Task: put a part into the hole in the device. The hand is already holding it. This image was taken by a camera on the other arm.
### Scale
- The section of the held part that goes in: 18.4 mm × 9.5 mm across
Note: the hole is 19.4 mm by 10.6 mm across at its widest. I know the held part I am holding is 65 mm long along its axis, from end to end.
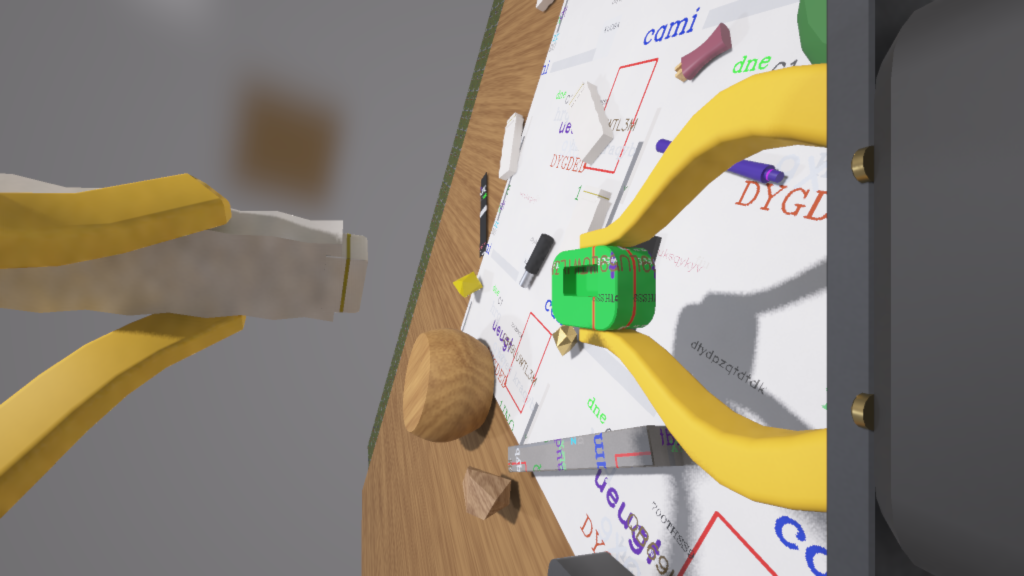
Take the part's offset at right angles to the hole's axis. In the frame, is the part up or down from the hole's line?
It's up from the line in the frame.
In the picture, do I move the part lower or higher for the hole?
Move it lower in the picture.
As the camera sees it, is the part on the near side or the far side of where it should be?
the near side
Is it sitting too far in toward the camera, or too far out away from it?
Too far in toward the camera
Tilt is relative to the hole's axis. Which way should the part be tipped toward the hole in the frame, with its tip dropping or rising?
rising
